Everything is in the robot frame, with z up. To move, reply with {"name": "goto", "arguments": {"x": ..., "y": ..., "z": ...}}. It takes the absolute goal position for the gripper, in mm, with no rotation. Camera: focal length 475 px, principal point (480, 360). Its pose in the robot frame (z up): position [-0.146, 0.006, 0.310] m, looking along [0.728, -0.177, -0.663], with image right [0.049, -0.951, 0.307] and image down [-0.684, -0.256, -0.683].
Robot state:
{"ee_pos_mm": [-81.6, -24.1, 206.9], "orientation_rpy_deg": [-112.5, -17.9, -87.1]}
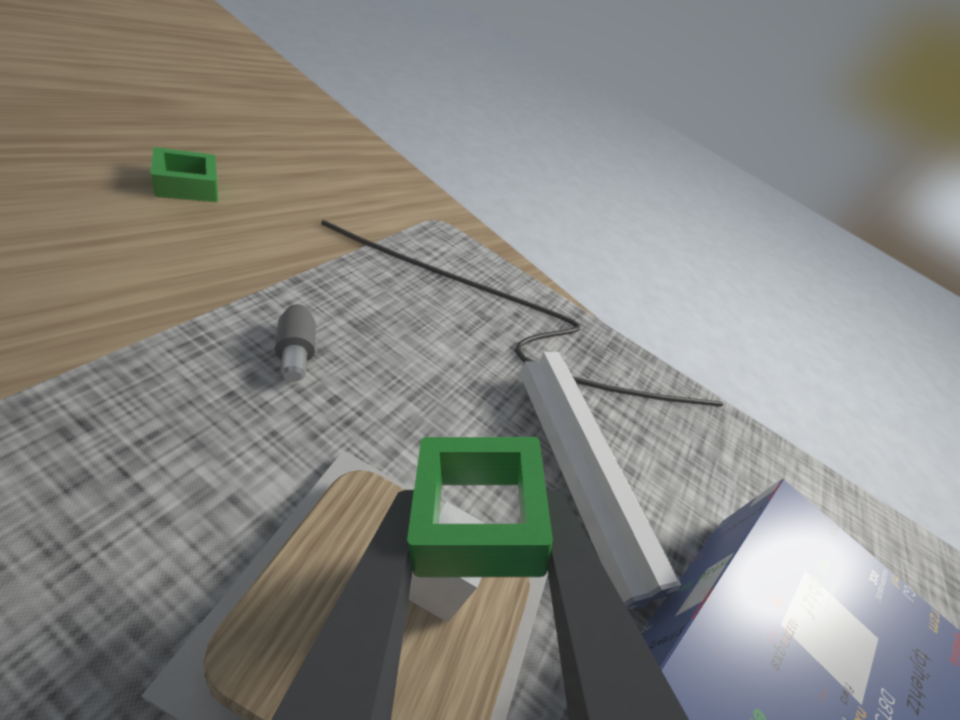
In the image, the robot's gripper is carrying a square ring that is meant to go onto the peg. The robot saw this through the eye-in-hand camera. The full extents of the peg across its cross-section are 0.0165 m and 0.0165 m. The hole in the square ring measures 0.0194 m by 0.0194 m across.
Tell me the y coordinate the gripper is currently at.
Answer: -24.1
